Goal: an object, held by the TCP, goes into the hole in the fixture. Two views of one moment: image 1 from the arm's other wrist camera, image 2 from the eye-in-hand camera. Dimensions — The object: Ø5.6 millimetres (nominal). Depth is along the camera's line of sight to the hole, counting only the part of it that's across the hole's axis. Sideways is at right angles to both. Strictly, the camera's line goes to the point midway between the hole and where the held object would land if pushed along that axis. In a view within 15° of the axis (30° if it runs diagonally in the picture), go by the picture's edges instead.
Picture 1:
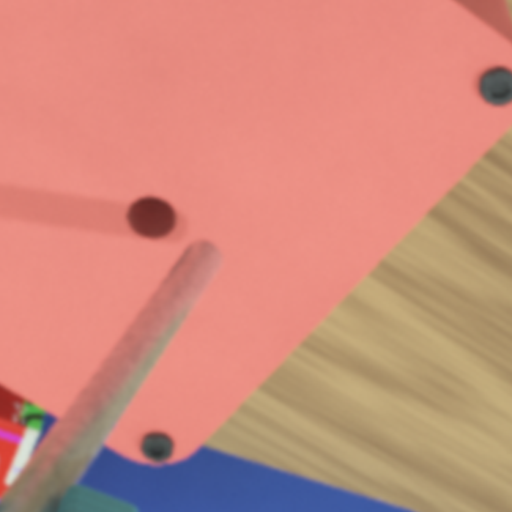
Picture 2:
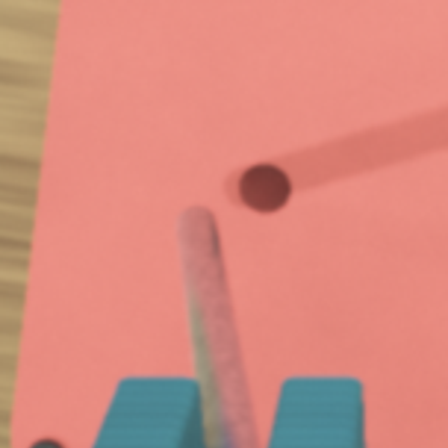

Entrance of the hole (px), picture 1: x=151, y=217
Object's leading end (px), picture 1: x=204, y=257
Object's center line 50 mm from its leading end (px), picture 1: x=61, y=459
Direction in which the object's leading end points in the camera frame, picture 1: [0.28, -0.34, 0.90]
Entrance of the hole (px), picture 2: x=265, y=188
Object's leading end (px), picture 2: x=196, y=225
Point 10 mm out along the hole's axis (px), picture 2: x=253, y=215
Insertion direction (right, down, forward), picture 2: [0.00, -0.25, 0.97]
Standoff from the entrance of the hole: 8 mm
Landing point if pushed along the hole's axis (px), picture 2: x=207, y=203
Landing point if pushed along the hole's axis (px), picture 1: x=208, y=227
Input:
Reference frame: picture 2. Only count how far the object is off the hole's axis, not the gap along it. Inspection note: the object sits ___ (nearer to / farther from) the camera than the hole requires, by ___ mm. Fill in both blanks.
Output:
Farther from, 6 mm
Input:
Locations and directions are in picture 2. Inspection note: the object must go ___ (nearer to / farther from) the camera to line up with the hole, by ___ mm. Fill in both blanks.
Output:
Nearer to, 6 mm
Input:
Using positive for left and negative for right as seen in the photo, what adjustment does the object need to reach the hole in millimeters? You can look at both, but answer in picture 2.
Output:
-6 mm
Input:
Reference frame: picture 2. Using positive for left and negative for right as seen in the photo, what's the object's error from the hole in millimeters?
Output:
+6 mm
